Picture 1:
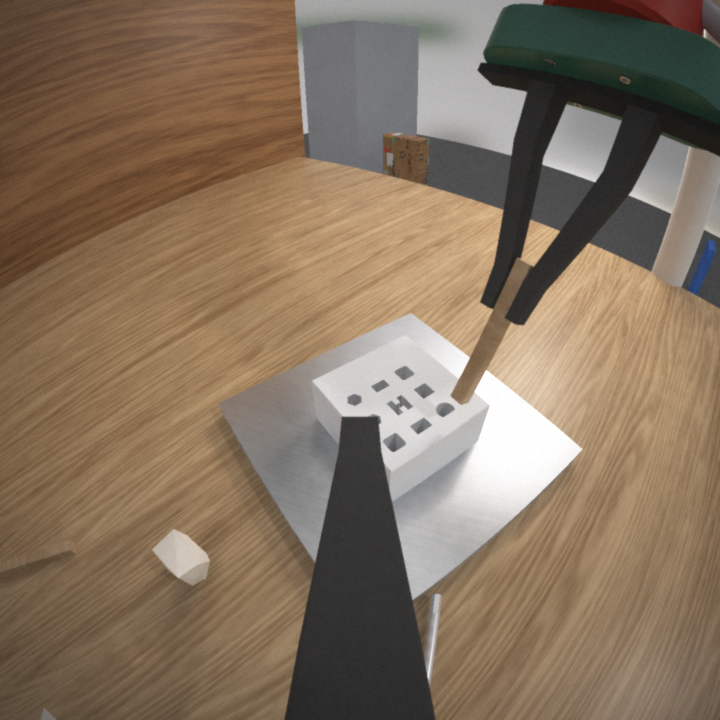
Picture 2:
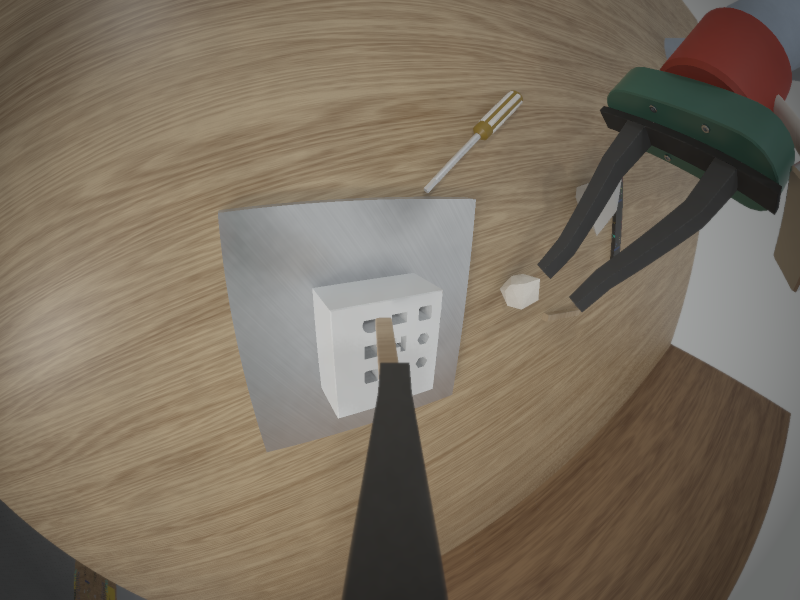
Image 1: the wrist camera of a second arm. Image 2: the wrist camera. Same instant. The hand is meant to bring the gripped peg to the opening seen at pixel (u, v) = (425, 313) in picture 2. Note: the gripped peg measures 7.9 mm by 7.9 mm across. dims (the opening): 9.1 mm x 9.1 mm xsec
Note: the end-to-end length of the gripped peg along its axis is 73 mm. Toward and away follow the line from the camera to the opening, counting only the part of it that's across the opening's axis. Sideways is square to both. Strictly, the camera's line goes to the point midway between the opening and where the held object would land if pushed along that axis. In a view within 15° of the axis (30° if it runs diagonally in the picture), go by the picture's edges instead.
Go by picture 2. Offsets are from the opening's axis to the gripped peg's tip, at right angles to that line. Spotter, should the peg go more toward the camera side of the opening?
No
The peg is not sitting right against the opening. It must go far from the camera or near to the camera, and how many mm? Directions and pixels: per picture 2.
Far from the camera, by 29.8 mm.
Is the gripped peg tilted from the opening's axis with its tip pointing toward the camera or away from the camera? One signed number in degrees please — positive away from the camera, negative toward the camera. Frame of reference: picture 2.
18
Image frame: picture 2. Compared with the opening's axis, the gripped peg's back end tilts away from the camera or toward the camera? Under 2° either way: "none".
Toward
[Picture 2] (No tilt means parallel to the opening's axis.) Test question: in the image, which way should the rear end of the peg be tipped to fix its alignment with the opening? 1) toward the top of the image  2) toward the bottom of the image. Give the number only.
1
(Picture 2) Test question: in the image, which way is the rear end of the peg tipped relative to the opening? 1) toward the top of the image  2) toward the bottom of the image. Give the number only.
2
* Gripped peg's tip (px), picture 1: (459, 398)
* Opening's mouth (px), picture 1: (394, 442)
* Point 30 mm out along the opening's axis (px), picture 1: (397, 402)
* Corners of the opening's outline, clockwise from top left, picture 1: (381, 440), (395, 432), (407, 443), (392, 453)
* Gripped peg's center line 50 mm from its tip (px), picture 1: (505, 308)
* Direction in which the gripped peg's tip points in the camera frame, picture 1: [-0.31, 0.83, 0.47]
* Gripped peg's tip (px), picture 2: (383, 324)
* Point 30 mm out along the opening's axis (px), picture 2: (456, 335)
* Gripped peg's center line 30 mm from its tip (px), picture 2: (387, 358)
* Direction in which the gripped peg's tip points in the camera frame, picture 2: [-0.08, -0.39, 0.92]
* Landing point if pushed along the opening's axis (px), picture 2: (370, 312)
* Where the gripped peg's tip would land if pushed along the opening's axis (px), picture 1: (455, 418)
